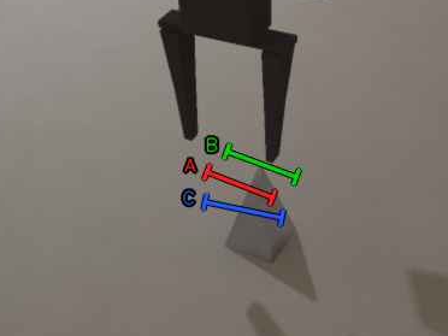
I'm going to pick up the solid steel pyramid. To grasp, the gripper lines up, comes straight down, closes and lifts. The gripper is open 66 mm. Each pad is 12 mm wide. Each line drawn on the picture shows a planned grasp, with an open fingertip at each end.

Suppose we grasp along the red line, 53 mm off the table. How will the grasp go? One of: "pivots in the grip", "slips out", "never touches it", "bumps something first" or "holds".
holds
